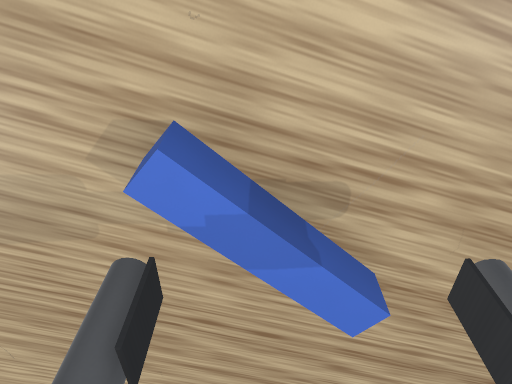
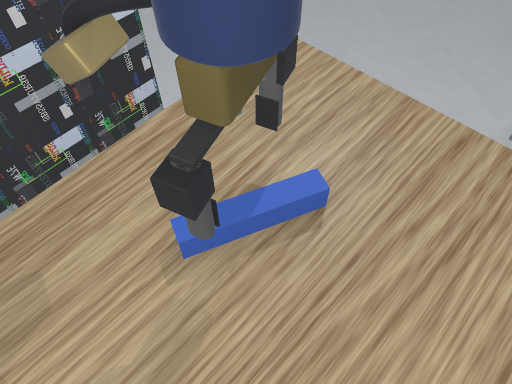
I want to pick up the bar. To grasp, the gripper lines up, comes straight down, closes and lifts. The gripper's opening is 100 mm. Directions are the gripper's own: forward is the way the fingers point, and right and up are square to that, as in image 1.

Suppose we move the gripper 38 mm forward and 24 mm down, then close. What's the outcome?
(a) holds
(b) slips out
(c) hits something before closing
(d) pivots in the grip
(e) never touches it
a

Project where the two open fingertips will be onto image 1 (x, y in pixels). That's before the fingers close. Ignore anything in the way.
(187, 252) and (399, 253)
